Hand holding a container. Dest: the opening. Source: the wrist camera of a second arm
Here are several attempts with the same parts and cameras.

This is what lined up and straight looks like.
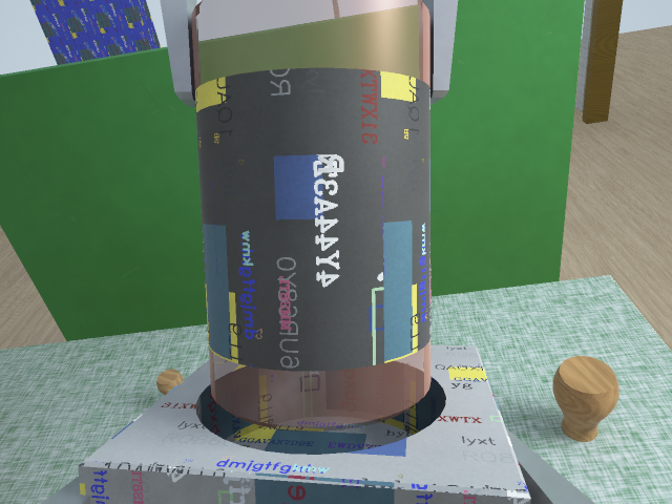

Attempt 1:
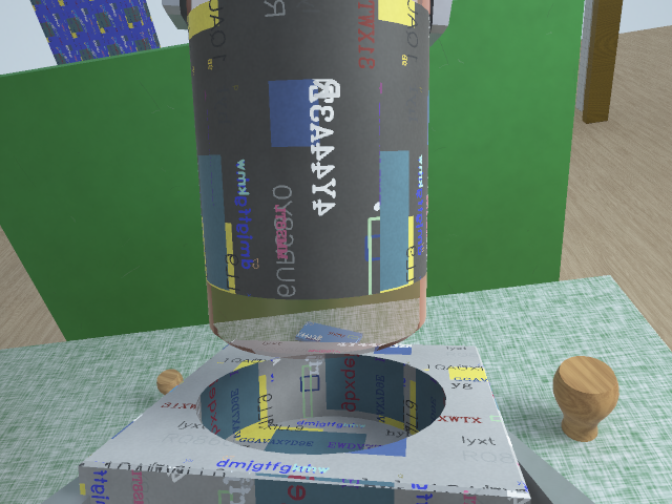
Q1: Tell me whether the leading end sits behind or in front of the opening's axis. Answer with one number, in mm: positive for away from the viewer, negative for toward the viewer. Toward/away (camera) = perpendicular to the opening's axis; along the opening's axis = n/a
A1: 4

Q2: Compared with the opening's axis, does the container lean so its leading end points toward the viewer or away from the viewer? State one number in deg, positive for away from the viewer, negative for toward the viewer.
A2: 4

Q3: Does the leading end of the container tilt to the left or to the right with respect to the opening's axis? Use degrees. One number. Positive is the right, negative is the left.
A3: 0
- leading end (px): (318, 319)
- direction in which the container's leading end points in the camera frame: [0.02, 0.98, 0.19]
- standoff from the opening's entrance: 20 mm

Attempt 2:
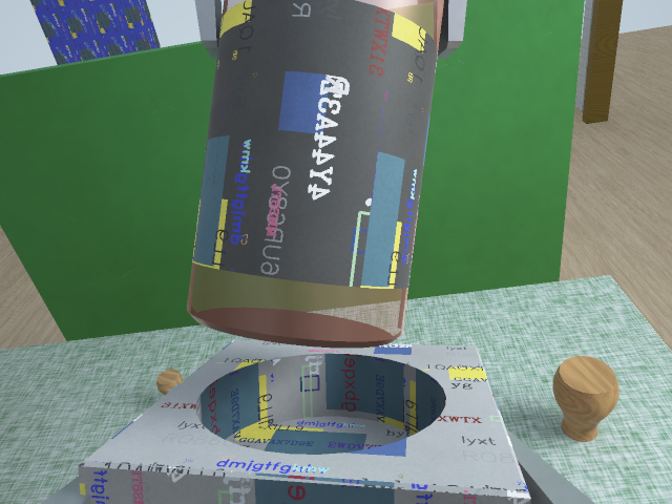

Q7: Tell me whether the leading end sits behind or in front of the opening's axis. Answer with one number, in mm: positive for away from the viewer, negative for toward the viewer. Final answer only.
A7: 4

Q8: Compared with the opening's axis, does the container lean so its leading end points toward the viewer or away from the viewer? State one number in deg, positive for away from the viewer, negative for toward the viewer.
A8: -5

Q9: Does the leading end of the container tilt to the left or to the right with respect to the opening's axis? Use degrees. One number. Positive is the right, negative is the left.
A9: -9
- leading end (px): (295, 324)
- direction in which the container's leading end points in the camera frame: [-0.12, 0.99, 0.01]
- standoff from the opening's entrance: 19 mm

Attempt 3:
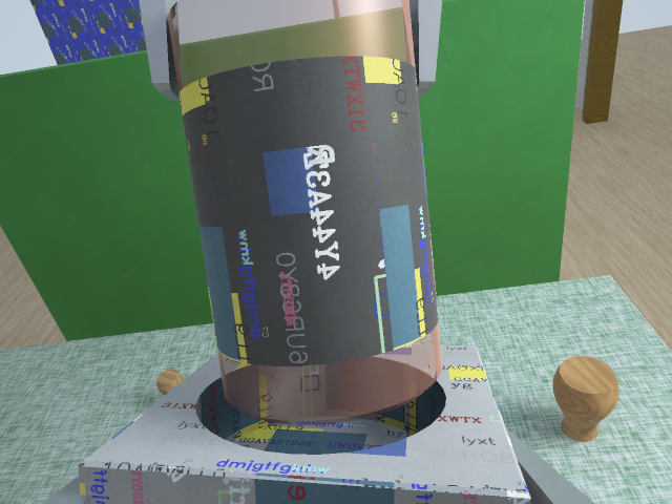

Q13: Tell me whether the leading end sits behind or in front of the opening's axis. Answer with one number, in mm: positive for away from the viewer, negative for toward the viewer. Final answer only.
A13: 0

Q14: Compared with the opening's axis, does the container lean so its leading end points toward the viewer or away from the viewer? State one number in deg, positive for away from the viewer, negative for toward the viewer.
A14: 1

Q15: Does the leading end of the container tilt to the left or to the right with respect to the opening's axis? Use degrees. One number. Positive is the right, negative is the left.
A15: 5
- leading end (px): (333, 376)
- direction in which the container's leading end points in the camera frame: [0.11, 0.99, 0.13]
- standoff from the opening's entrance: 4 mm

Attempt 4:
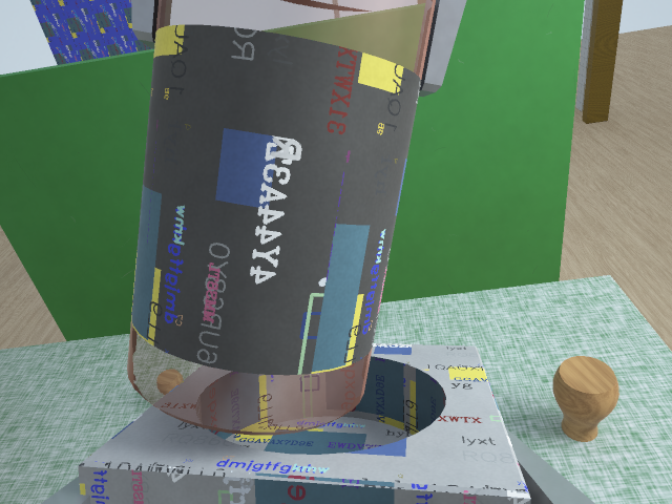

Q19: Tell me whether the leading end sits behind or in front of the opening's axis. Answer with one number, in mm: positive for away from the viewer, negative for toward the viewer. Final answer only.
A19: -6

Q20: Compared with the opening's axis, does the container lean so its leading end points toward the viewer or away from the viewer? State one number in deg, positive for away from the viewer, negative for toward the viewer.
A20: 6

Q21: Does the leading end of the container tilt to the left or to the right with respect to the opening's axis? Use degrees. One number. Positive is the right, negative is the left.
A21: -10
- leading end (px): (250, 374)
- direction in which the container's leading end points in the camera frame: [-0.16, 0.97, 0.19]
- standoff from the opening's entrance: 9 mm

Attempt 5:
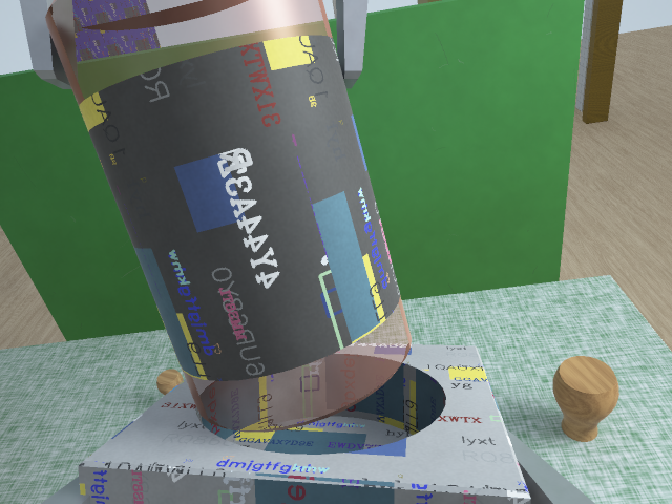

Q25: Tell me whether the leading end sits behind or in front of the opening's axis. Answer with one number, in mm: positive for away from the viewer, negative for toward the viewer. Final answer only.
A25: -2

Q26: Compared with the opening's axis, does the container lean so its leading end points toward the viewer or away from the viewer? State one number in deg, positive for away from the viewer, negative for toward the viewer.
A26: 7

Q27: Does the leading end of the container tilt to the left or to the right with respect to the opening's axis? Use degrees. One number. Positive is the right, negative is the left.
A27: 15
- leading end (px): (305, 366)
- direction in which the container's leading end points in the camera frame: [0.27, 0.93, 0.24]
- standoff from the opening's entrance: 8 mm

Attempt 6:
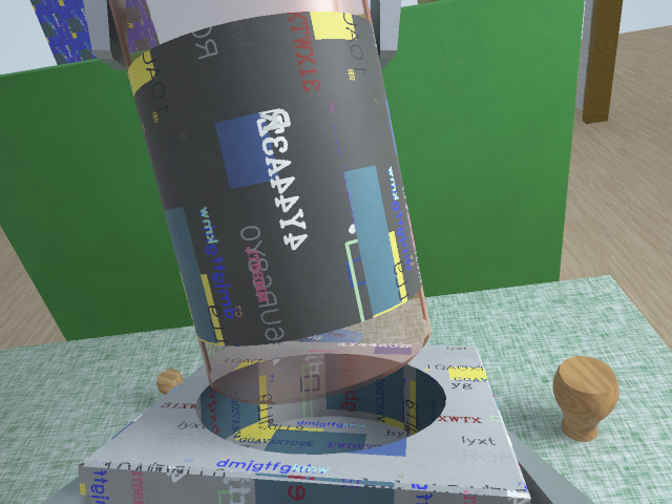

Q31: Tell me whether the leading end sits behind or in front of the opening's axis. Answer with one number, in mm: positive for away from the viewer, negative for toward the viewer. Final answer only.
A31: -3

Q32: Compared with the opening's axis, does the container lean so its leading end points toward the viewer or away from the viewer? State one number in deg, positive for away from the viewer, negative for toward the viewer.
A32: 2

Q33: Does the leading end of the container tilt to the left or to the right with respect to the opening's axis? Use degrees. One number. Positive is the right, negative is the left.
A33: 11
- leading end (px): (321, 353)
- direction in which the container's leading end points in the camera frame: [0.21, 0.97, 0.15]
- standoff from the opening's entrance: 12 mm

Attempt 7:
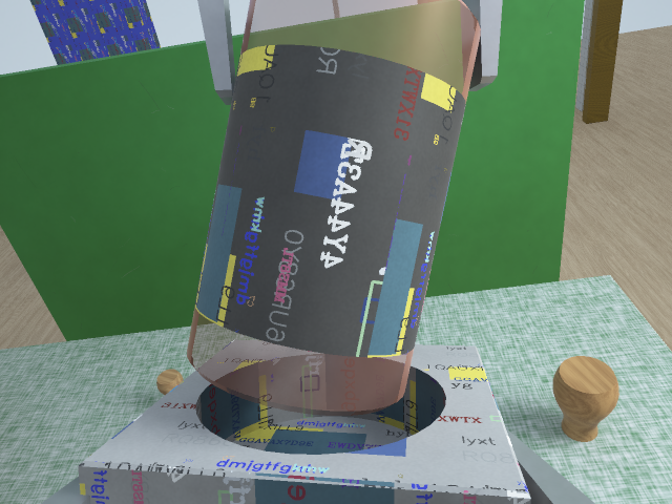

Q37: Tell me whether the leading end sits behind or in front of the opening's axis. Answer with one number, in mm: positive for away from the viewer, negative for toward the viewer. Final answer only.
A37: 0

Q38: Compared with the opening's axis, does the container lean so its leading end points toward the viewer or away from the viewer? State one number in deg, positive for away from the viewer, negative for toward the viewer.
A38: -2

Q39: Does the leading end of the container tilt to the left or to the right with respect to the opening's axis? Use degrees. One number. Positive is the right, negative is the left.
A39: -13
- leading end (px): (296, 371)
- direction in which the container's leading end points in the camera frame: [-0.19, 0.98, 0.07]
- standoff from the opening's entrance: 6 mm
